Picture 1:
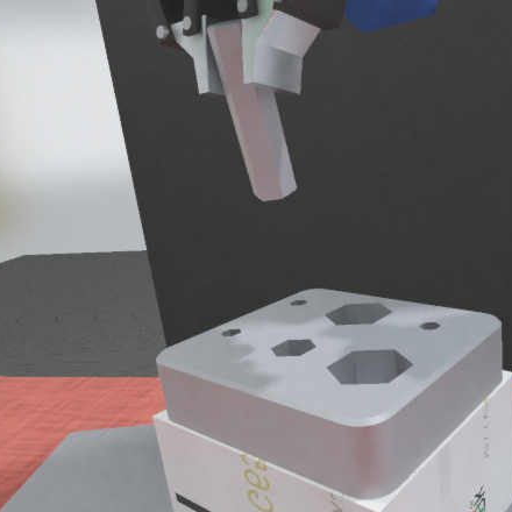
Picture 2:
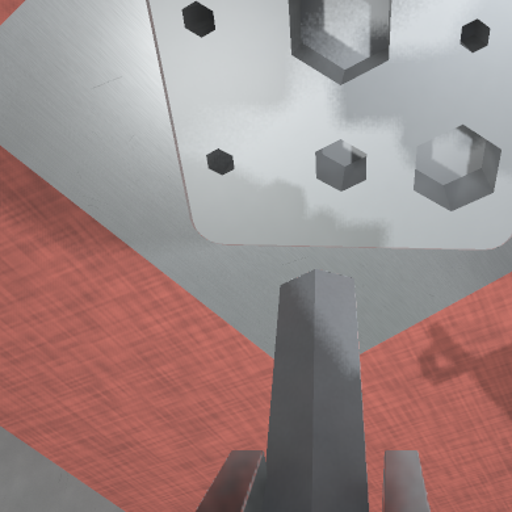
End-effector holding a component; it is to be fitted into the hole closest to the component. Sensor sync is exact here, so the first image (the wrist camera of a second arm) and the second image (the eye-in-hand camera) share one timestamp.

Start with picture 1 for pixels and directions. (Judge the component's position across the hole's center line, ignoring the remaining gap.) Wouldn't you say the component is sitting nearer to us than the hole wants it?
No
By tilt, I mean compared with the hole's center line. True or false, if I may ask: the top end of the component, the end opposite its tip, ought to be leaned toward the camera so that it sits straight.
False
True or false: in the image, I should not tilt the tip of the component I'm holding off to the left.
False
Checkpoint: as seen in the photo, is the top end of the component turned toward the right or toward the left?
left
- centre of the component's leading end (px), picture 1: (275, 193)
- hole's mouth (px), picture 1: (293, 347)
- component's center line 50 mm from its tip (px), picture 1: (242, 66)
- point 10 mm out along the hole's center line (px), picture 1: (290, 326)
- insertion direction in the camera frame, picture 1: [0.08, 0.96, 0.28]
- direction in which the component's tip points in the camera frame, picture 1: [0.14, 0.84, 0.52]
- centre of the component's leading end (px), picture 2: (319, 289)
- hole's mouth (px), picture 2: (341, 166)
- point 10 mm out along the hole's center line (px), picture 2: (339, 178)
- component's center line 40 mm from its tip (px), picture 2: (318, 503)
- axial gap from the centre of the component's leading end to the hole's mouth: 69 mm
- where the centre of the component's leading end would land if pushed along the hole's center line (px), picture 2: (341, 161)
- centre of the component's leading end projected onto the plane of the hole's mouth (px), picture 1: (296, 346)
